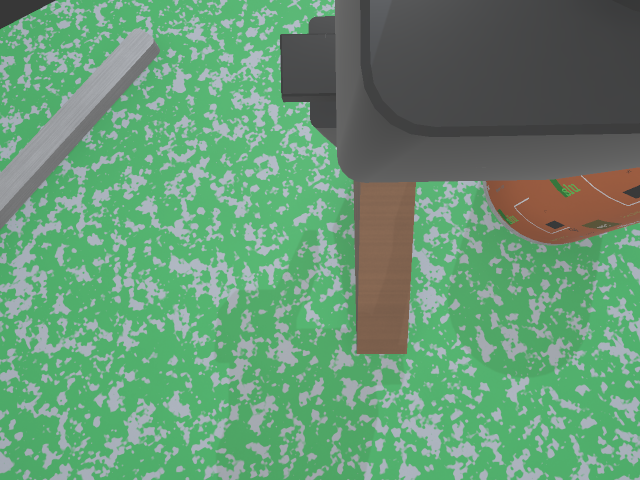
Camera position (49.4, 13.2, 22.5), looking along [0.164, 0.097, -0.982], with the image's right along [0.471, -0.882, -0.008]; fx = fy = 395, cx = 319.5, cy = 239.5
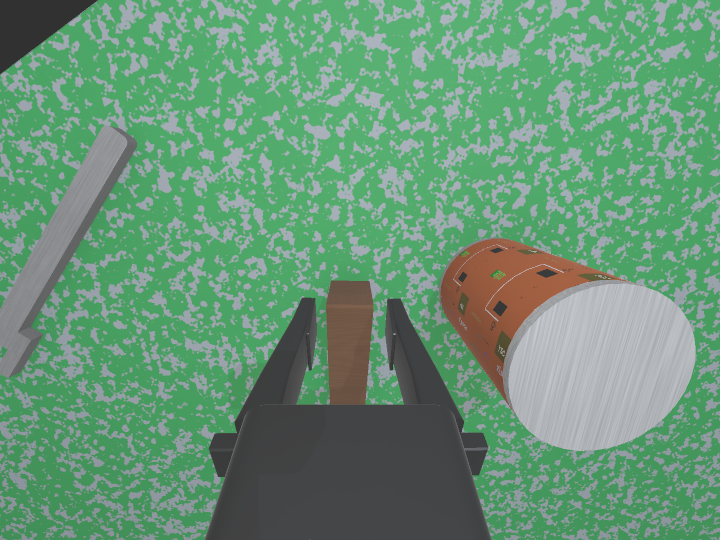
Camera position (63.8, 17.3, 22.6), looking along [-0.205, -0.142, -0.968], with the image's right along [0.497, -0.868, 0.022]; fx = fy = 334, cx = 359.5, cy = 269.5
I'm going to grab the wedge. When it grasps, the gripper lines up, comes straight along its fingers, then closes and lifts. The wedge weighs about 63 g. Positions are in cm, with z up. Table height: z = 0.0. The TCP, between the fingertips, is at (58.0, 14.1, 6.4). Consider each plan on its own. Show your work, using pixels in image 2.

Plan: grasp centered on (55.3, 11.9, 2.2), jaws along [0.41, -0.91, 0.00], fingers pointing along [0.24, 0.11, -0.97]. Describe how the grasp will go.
Open fingertips: (332, 336) and (386, 340)
Their height above the table: 2.2 cm
Way in: a finger hits the wedge at (327, 337).
Answer: A finger hits the wedge on the way in.

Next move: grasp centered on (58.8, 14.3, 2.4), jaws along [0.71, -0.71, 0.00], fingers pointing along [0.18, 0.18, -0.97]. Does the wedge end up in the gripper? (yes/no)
Open fingertips: (326, 286) and (381, 272)
Their height above the table: 2.4 cm
Way in: a finger hits the wedge at (326, 310).
Answer: no

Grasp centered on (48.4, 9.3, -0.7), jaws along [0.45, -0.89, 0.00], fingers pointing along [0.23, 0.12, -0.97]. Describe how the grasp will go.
Open fingertips: (322, 405) and (366, 407)
Their height above the table: -0.7 cm
Way in: a finger hits the table at (374, 426).
Answer: A finger hits the table on the way in.

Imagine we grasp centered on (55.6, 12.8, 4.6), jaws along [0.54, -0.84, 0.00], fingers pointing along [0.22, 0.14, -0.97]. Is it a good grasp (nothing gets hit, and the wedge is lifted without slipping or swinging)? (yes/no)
Open fingertips: (320, 348) and (381, 344)
Their height above the table: 4.6 cm
Way in: clear.
Between the pads: nothing. They close 0.6 cm short of it.
Answer: no

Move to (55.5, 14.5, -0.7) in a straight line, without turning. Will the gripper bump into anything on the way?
Path of the gripper's tip: (351, 315) to (330, 304)
Height above the table: 6.4 cm to -0.7 cm
After 2.7 cm, a finger hits the wedge at (372, 301).
Answer: Yes

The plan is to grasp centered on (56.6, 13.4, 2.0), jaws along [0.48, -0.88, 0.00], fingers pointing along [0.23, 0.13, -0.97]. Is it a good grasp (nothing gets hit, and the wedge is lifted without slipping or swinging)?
Open fingertips: (323, 312) and (377, 313)
Their height above the table: 2.0 cm
Way in: clear.
The fingers overlap it by 2.2 cm from their tips.
Width at the pads: 2.6 cm
Once gripped, the pads press on it head-on.
Weight: about 63 g
Center of mass: (349, 337)
The pads can hold that.
Answer: Yes
